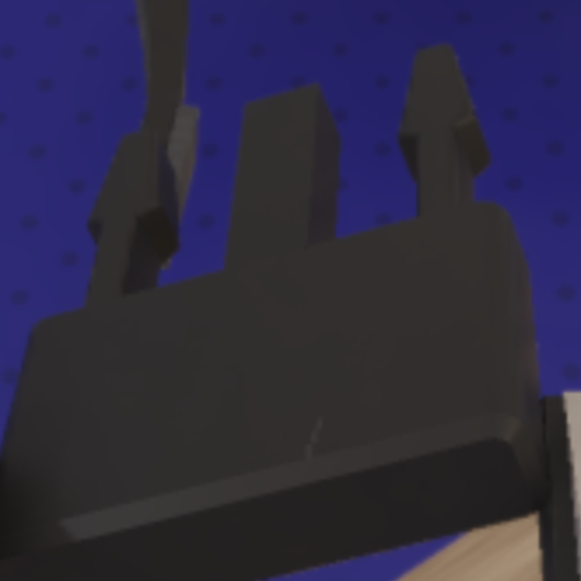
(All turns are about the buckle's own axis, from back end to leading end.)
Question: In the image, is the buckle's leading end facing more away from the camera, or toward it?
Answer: away
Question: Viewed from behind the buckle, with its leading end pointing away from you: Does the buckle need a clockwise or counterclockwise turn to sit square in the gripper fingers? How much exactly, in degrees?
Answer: 19° clockwise
